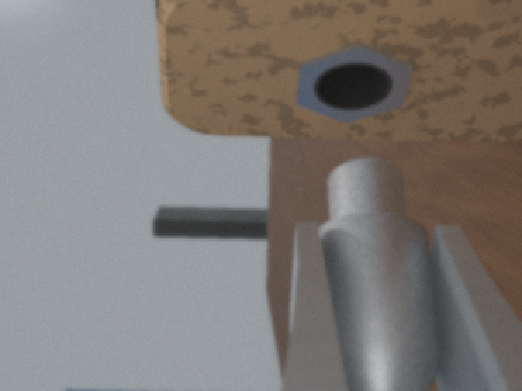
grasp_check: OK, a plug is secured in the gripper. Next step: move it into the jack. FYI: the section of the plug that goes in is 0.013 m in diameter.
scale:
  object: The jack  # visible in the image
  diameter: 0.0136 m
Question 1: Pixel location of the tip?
x=364, y=170
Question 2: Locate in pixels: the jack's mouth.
x=352, y=87
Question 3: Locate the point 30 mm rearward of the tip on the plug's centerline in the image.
x=375, y=327
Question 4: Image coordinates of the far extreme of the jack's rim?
x=354, y=107
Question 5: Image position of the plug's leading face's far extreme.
x=365, y=184
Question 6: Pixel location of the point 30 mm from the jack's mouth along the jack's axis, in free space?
x=361, y=221
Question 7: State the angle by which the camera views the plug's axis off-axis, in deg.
58°
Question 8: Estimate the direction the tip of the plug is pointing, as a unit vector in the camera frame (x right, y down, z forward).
[0.03, -0.84, 0.54]
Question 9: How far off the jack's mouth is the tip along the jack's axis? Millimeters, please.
23.1 mm
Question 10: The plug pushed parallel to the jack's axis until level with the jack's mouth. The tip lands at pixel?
x=357, y=67
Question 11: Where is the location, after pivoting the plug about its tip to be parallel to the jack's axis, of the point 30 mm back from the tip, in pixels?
x=375, y=327
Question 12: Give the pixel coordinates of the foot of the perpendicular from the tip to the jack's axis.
x=359, y=188
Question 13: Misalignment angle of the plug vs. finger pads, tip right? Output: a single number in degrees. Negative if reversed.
0
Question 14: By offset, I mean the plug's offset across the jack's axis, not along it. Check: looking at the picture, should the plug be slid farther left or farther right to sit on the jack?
Farther left
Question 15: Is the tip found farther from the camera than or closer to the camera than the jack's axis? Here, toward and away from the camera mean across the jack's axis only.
closer
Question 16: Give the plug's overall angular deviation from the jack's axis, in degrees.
0°
